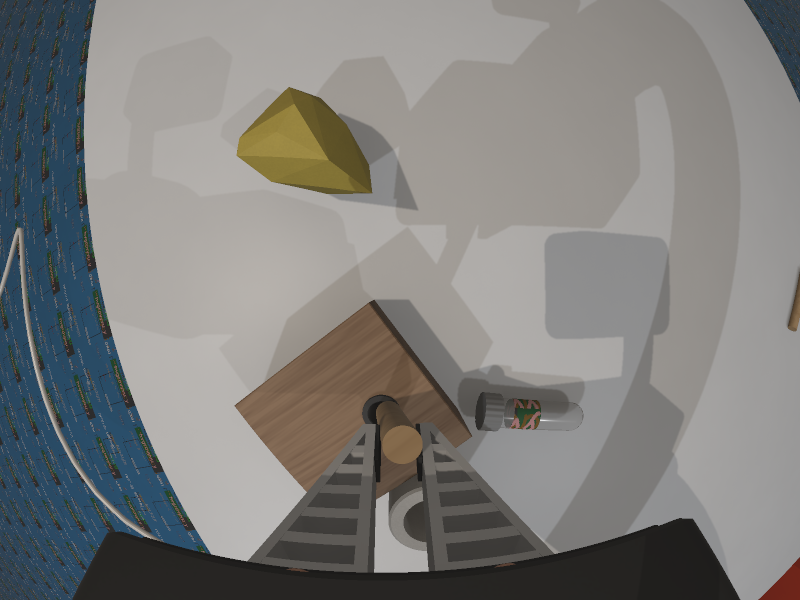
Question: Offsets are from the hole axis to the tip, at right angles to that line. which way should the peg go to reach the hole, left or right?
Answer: left

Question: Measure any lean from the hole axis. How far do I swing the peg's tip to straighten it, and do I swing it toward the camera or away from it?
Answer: 11°, toward the camera

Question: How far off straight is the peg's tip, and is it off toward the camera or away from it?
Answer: 11°, away from the camera

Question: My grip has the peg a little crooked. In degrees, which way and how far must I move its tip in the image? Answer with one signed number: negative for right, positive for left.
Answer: -4°

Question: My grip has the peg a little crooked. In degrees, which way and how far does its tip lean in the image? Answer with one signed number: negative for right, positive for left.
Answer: 4°

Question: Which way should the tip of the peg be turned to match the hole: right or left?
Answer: Right

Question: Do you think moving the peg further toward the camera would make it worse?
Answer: Yes
